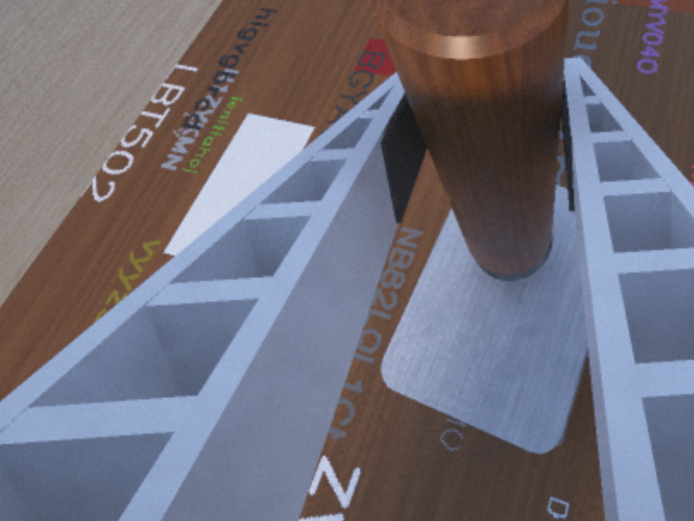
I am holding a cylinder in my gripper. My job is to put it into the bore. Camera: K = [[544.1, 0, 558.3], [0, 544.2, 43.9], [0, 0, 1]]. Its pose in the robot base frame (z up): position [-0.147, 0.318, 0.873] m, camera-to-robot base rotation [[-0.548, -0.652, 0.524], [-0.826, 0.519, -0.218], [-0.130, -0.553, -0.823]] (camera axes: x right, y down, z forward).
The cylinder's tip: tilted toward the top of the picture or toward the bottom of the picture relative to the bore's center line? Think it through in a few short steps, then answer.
Tip at [509, 230]
50 mm back along its center line: [500, 172]
If it were straight, that would be at [496, 185]
The difference has a component of 13.8 px toward the top of the picture
At about 3.94 px/mm, that's 13.8 / 3.94 = 3.5 mm
Its tail end leans asin(3.5 / 50) = 4° that way, so its tip points toward the bottom of the picture
Answer: Down
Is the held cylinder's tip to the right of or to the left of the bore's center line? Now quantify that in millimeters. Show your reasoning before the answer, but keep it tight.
Tip at [509, 230], bore at [511, 236]
Gap along the axis ≈ 16.2 mm
Pushed straight in, it lands at [512, 240]
Its miss has a component of 0.6 px right
Scale that way ≈ 2.83 px/mm
Offset = 0.6 / 2.83 = 0.2 mm
Answer: Right, 0.2 mm
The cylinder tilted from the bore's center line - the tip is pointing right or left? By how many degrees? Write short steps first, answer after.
Tip at [509, 230]
50 mm back along its center line: [500, 172]
If it were straight, that would be at [496, 185]
The difference has a component of 3.2 px right
At about 4.0 px/mm, that's 3.2 / 4.0 = 0.8 mm
Its tail end leans asin(0.8 / 50) = 1° that way, so its tip points left
Answer: Left, 1 degree
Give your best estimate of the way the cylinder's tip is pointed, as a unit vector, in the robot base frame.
[0.07, 0.14, -0.99]
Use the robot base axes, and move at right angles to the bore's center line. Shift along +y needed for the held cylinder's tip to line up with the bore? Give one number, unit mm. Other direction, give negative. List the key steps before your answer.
Move right ≈ -0.2 mm, along [-0.55, -0.83, -0.14]
Move toward the bottom of the picture ≈ -1.3 mm, along [-0.83, 0.56, -0.05]
y: -0.2 × -0.83 + -1.3 × 0.56 = -0.6 mm
Answer: -0.6
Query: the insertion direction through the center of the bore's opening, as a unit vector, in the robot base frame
[0.12, 0.09, -0.99]
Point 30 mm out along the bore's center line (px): [506, 216]
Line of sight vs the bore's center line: 12 degrees
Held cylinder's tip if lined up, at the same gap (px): [508, 226]
